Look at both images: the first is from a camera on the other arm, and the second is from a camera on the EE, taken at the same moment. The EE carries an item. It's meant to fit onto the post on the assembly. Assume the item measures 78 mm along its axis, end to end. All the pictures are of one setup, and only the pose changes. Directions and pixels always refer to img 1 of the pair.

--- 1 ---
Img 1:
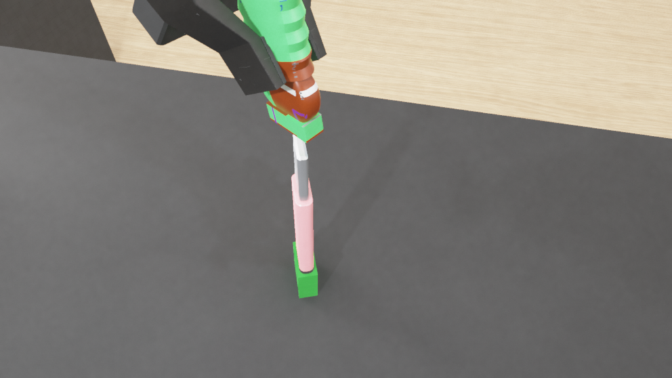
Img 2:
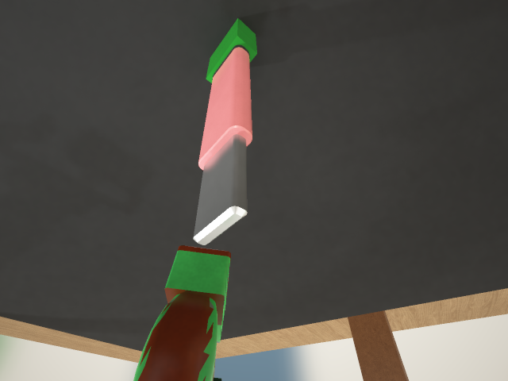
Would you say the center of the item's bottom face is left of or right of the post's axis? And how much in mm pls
1.5 mm left
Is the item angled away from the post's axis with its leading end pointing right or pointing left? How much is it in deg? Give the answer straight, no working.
7° right
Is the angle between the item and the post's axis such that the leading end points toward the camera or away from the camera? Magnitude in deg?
1° away
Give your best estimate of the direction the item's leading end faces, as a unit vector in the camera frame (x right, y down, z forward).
[0.09, 0.65, 0.76]

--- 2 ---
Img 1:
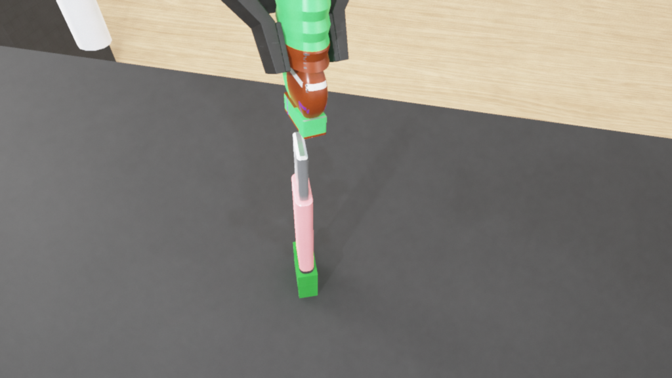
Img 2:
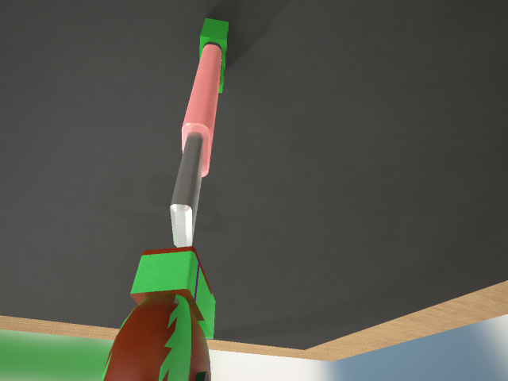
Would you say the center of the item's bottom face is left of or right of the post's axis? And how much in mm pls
3.1 mm right
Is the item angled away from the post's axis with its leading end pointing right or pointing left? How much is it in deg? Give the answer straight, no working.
0°
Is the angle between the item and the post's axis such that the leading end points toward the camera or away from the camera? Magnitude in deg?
5° toward
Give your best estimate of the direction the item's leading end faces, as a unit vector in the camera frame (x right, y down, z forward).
[-0.03, 0.73, 0.68]
